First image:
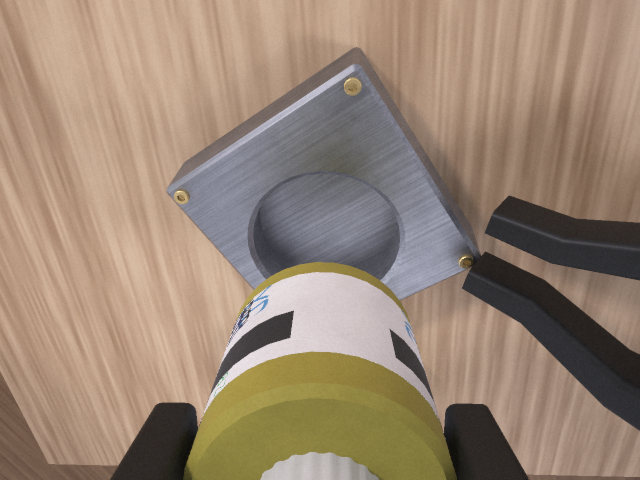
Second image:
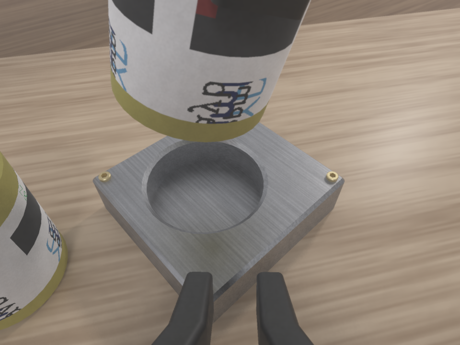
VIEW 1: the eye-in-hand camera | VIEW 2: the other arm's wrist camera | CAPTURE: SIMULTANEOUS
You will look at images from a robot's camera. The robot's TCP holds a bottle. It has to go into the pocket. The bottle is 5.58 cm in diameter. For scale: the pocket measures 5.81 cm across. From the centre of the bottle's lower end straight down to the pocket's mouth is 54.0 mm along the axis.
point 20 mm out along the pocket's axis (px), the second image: [202, 150]
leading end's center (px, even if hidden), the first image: [322, 342]
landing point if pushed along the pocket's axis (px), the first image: [331, 248]
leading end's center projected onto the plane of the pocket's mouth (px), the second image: [200, 183]
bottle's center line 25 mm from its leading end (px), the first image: [321, 389]
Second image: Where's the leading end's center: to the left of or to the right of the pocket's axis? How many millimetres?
left, 2 mm
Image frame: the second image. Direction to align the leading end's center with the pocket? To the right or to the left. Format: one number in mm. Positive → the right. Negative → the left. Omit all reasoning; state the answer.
2
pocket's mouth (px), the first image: [325, 243]
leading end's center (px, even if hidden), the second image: [191, 90]
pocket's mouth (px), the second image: [205, 179]
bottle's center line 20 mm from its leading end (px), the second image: [200, 41]
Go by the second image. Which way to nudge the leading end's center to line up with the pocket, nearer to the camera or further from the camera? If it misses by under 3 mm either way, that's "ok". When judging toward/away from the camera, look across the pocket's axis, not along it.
ok
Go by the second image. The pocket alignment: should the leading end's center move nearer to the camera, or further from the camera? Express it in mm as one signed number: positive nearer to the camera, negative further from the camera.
-2
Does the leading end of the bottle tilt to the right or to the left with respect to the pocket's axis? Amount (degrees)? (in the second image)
left, 13.6°
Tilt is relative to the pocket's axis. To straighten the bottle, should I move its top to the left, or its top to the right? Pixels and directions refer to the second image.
Top to the left
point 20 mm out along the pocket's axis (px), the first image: [322, 272]
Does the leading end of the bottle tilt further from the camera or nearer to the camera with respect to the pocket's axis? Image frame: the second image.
further
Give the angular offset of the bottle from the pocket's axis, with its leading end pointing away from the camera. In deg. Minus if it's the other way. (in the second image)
2.5
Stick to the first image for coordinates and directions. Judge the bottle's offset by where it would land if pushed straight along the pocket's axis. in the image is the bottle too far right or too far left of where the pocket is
too far right
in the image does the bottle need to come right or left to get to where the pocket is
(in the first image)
left
